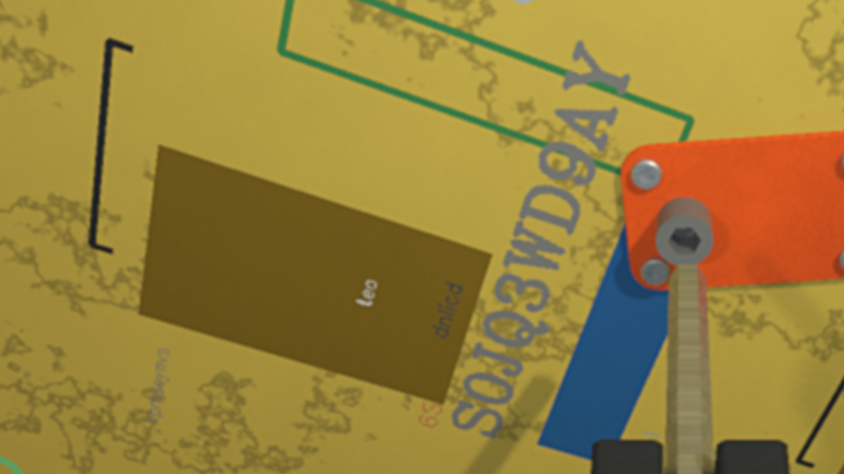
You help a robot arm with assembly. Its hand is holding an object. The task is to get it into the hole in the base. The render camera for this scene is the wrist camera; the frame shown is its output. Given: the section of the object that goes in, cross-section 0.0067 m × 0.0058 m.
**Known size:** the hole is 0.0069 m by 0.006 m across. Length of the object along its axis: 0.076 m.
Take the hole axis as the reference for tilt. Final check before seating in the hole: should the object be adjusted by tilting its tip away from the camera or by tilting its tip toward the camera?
It should be adjusted by tilting its tip 3° away from the camera.
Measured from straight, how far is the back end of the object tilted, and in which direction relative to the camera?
3°, away from the camera
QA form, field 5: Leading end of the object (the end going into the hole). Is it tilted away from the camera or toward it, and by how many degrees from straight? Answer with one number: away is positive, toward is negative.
-3°
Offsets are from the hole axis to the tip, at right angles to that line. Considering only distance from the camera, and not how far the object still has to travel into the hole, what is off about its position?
It is too close to the camera
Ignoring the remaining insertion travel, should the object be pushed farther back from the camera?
Yes.
